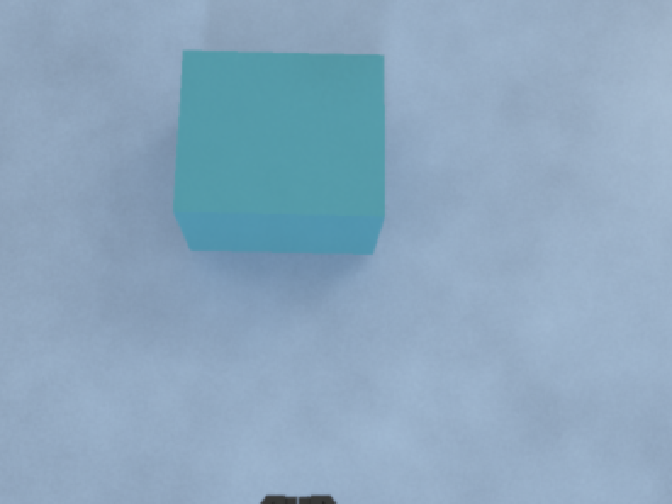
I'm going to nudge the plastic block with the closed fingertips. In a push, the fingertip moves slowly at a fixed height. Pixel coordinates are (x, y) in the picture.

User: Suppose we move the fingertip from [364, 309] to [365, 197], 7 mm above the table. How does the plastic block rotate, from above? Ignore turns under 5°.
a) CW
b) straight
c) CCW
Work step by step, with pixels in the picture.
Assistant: In the picture, it goes mostly up.
The center of mass is at [282, 157]. Projected to the push's height, it's at [283, 170].
The push's line passes right of the center of mass.
Pushing up, right of the center of mass, turns it counterclockwise.
Answer: c
